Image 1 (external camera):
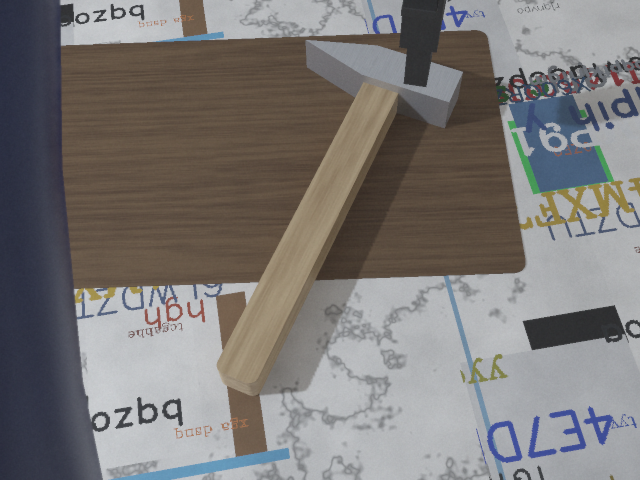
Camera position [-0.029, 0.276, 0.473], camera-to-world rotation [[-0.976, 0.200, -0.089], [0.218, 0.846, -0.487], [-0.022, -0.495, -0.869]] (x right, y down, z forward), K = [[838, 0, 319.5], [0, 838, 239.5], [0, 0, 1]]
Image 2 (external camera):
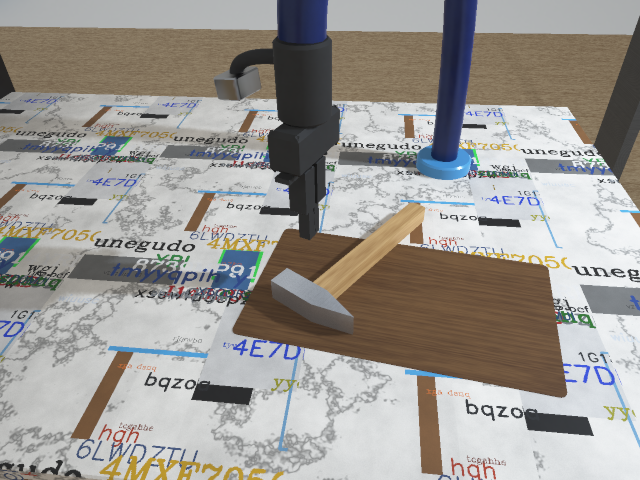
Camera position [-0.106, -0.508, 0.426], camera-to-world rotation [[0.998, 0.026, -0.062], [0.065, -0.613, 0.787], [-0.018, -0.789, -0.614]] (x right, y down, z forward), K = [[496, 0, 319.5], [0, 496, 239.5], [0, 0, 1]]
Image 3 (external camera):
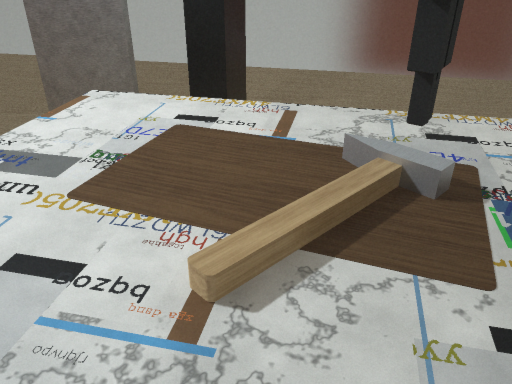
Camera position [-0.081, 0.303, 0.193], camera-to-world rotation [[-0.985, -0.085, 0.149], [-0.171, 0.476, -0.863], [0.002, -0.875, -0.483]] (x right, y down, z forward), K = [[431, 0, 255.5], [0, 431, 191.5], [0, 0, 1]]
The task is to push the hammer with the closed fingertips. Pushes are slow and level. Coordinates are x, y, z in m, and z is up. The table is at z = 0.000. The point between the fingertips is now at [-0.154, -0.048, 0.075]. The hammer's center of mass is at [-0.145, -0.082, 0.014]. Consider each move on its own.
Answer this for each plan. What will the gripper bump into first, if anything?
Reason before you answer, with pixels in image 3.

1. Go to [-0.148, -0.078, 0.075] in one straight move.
Path of the gripper's tip: [418, 121] to [406, 109]
Height above the table: 0.075 m to 0.075 m
Nothing is in the way.
Answer: Nothing

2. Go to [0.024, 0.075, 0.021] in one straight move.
Path of the gripper's tip: [418, 121] to [162, 241]
Height above the table: 0.075 m to 0.021 m
Nothing is in the way.
Answer: Nothing
